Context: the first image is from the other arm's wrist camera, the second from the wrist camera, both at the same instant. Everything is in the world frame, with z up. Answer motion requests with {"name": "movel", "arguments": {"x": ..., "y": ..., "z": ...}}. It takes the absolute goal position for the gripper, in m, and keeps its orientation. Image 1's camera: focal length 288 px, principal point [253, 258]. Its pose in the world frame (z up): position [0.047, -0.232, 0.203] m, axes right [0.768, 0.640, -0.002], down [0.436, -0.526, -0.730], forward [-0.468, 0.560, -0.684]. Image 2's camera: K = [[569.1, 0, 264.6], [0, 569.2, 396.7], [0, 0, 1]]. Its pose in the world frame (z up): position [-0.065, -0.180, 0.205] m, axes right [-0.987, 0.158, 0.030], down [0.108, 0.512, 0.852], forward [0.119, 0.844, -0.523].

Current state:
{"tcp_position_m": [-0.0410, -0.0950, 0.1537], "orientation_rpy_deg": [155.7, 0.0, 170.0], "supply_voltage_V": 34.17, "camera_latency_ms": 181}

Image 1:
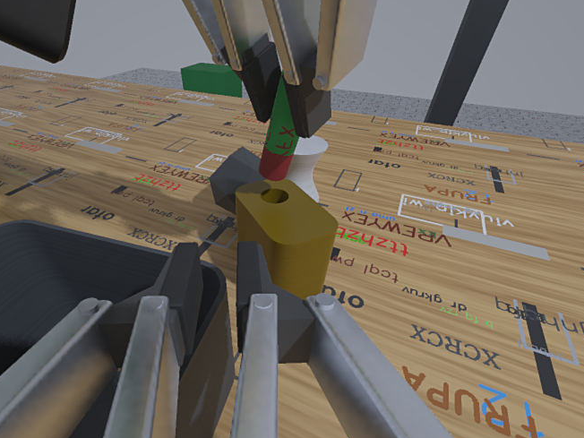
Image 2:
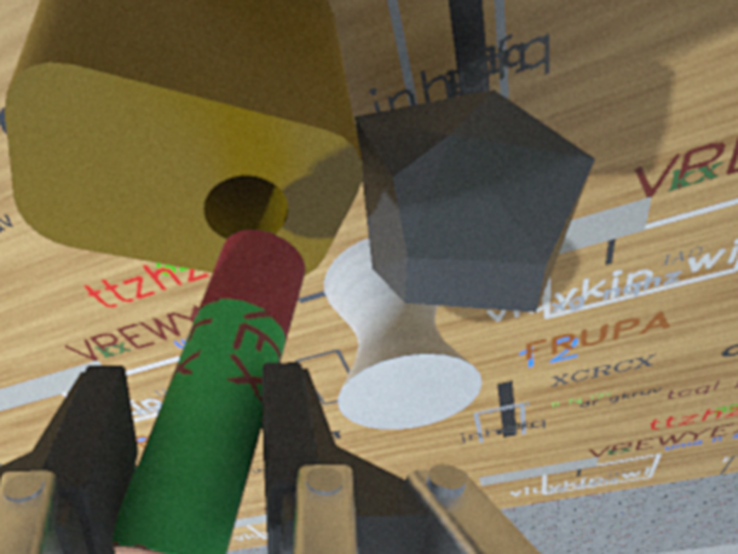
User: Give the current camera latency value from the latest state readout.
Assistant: 181 ms
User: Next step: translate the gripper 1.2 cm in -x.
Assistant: {"name": "movel", "arguments": {"x": -0.0530, "y": -0.0950, "z": 0.1537}}
